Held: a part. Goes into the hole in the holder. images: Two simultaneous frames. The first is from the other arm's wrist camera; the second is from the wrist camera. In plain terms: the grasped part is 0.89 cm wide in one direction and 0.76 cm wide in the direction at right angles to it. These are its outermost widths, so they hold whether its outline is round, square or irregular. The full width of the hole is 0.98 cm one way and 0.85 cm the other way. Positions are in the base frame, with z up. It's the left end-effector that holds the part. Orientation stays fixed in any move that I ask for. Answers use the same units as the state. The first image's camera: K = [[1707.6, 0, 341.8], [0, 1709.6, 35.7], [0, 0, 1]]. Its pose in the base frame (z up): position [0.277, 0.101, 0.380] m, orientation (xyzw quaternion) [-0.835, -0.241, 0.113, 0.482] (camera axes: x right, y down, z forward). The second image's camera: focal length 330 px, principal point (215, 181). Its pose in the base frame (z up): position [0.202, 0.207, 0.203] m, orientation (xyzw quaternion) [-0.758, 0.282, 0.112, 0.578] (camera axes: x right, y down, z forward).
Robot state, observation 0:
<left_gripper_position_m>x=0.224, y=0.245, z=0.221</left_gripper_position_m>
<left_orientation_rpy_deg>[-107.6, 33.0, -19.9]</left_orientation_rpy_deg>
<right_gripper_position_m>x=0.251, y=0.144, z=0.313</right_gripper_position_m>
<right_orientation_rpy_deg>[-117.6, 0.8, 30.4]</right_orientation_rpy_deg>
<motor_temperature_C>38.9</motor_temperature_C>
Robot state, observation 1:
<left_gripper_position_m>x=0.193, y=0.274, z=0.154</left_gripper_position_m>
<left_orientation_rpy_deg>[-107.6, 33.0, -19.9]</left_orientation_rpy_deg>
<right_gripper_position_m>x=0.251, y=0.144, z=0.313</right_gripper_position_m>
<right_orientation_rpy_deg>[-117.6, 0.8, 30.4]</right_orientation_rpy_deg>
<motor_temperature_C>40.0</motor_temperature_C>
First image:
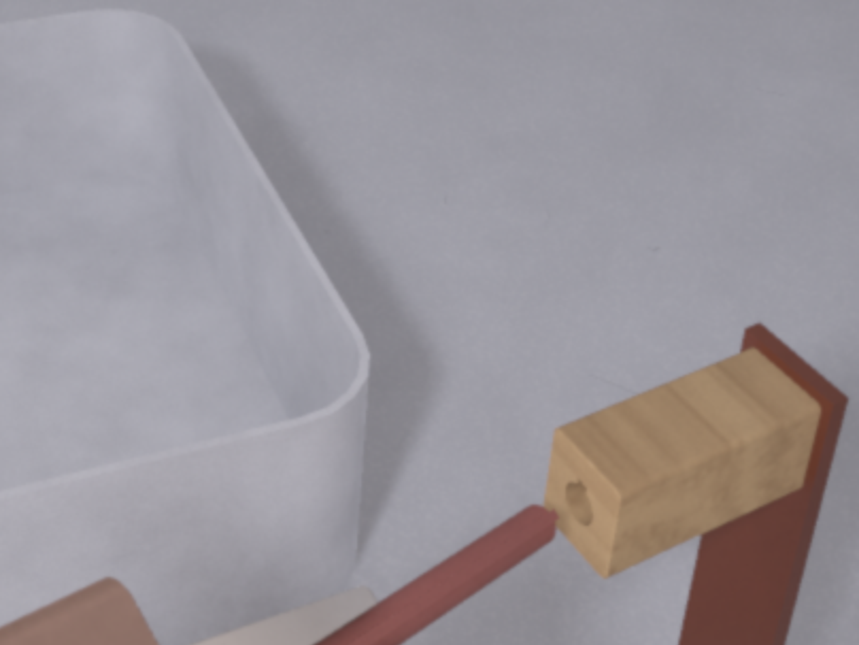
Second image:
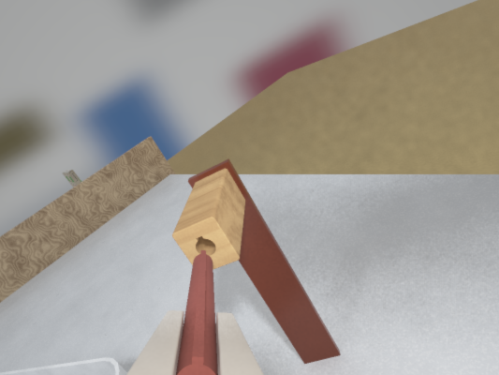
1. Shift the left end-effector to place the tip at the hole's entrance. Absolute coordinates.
x=0.197, y=0.282, z=0.155
